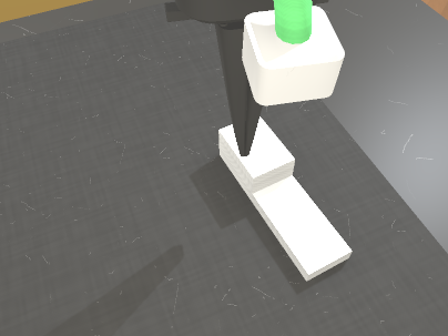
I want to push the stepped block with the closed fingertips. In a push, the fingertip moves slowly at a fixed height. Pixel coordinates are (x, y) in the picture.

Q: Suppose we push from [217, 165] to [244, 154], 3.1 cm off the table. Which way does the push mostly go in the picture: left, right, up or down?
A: right

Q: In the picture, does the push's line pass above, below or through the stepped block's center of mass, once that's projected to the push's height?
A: Above it

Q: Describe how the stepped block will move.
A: It slides, and turns clockwise by about 10° (seen from above).
